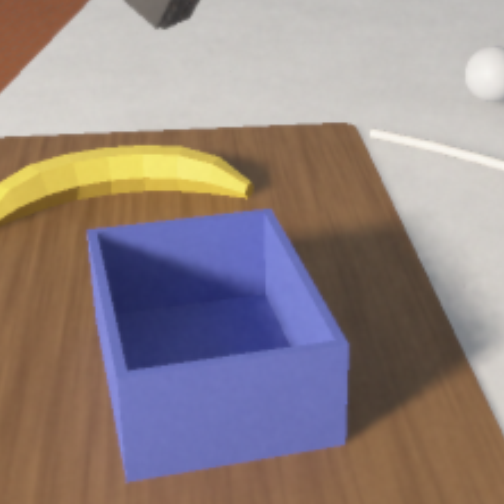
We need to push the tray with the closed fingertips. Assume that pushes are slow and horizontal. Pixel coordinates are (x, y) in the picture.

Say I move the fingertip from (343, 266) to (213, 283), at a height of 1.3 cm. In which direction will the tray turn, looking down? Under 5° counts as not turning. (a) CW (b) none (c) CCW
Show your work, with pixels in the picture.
In the picture, it goes mostly left.
The center of mass is at (207, 341). Projected to the push's height, it's at (207, 349).
The push's line passes above the center of mass.
Pushing left, above the center of mass, turns it counterclockwise.
Answer: c
